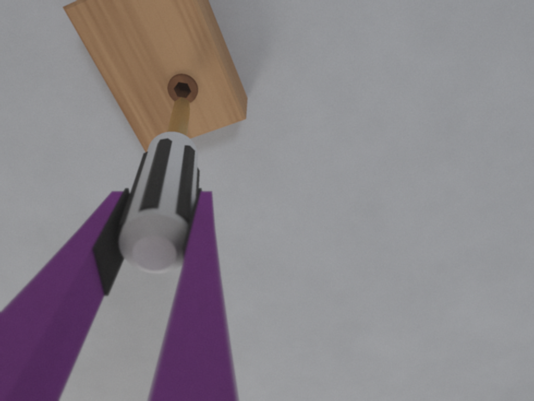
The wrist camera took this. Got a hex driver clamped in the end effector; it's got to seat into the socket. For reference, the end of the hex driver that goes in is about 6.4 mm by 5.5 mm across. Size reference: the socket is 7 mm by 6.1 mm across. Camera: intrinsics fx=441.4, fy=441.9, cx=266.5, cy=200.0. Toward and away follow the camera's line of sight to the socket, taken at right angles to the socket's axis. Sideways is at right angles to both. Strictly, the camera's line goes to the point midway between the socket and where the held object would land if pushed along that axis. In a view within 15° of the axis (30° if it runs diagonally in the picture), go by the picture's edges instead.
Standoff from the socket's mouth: 8.5 mm
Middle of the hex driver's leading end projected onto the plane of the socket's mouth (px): (185, 97)
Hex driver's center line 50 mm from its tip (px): (172, 157)

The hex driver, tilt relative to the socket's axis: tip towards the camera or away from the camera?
Away

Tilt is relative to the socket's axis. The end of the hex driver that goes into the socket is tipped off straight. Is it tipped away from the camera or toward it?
away

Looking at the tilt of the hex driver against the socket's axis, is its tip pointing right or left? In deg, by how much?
Left, 3°
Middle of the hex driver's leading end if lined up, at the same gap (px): (179, 97)

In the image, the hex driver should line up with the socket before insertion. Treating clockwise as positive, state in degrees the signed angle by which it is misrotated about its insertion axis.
+20°

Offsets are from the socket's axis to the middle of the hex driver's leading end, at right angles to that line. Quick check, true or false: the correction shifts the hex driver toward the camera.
True

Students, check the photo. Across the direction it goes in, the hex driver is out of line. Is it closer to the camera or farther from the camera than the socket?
Farther
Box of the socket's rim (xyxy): [174, 82, 190, 98]
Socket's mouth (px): (182, 90)
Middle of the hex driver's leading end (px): (182, 105)
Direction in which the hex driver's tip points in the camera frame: [-0.11, -0.48, 0.87]
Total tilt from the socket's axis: 7°
